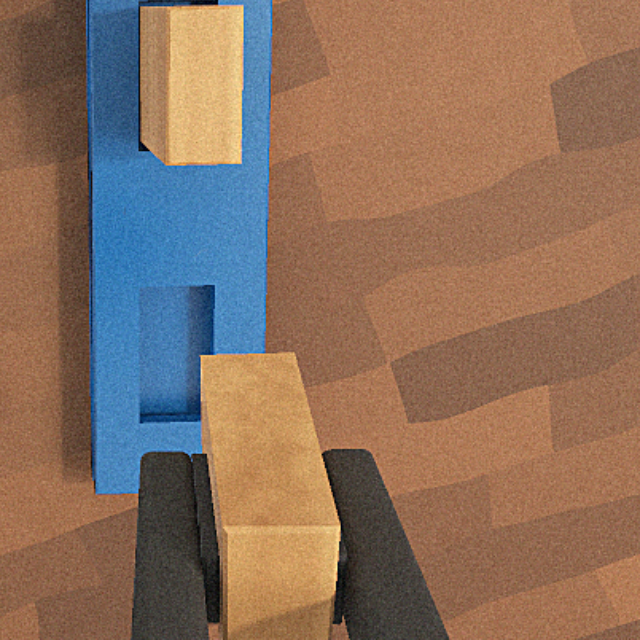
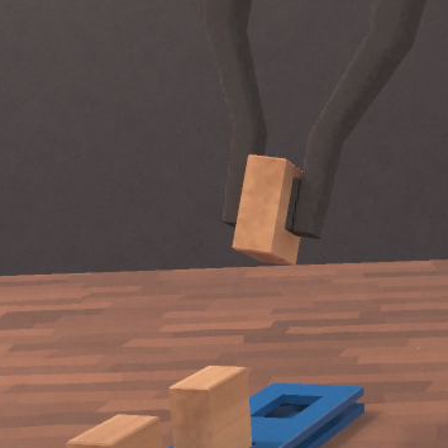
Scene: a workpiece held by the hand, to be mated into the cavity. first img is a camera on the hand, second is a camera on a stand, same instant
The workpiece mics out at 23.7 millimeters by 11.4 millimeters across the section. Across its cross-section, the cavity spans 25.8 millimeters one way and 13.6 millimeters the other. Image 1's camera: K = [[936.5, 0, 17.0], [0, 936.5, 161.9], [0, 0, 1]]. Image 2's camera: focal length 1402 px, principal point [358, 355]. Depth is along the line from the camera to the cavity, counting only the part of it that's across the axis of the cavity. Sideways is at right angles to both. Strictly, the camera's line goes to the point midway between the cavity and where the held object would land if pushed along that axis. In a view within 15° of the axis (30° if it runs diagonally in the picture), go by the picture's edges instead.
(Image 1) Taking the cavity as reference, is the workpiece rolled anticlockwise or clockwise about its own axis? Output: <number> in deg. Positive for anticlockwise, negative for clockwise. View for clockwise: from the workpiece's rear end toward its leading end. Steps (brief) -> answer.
Across its leading end, its midline runs from [204, 423] to [287, 422]
Matched to the cavity, that would run from [204, 421] to [286, 424]
So it's rolled about 4° anticlockwise
So: 4
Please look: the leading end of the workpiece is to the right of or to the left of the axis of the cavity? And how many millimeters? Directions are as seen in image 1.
4.4 mm right
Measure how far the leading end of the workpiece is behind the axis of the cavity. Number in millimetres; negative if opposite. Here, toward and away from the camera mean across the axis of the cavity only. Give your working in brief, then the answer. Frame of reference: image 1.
Image 1: leading end at [245, 422], cavity at [176, 354]
Image 2: leading end at [264, 257], cavity at [286, 406]
Let g be the gap along the axis, d the offset away from image 1's camera, and s the offset to the right in image 1
s ≈ 4.4 mm
In image 1 it looks 11.5 mm out along the axis: 0.4 g + 0.92 d - 0.03 s = 11.5
In image 2 it looks 42.9 mm out along the axis: 0.97 g + 0.26 d - 0.02 s = 42.9
Solving: g = 46.3 mm, d = -7.5 mm
So: -7.5
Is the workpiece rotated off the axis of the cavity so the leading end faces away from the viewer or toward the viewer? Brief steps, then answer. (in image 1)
Leading end at [245, 422]
20 mm back along its center line: [268, 551]
If it were straight, that would be at [292, 503]
The difference has a component of 39.1 px away from the viewer
At about 8.3 px/mm, that's 39.1 / 8.3 = 4.7 mm
Its rear end leans asin(4.7 / 20) = 14° that way, so its leading end points toward the viewer
So: toward
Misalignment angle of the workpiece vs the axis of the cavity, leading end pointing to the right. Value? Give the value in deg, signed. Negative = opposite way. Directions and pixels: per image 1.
14
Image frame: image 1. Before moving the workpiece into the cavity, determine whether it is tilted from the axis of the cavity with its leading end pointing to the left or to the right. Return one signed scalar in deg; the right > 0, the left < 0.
14
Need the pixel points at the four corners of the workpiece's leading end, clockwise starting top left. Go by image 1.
[203, 355], [289, 353], [284, 485], [205, 485]
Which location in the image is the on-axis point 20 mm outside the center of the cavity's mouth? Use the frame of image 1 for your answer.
[199, 401]
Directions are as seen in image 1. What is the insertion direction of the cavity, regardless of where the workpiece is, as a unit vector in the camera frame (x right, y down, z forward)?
[-0.02, -0.17, 0.99]
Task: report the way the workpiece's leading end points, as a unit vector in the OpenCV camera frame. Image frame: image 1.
[0.09, -0.47, 0.88]
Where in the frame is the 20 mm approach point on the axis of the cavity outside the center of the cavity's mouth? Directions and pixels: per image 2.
[282, 341]
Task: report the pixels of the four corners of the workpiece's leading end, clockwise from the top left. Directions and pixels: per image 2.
[234, 249], [269, 254], [293, 266], [259, 261]
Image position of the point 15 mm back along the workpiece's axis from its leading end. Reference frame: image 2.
[273, 206]
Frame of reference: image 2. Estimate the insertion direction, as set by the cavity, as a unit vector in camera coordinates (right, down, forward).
[0.05, 0.97, 0.22]
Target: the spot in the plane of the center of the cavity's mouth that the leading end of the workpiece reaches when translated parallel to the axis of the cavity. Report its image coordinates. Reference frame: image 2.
[274, 413]
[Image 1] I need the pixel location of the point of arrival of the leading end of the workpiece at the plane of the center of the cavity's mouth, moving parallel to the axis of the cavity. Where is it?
[179, 308]
